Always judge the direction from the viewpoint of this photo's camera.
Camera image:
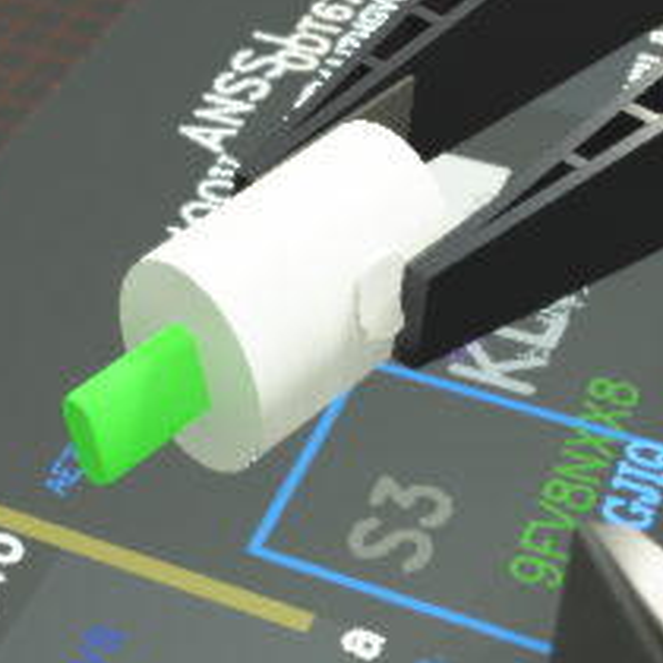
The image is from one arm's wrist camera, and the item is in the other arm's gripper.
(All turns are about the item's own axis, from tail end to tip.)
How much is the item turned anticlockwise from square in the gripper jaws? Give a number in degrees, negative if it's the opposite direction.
19.0
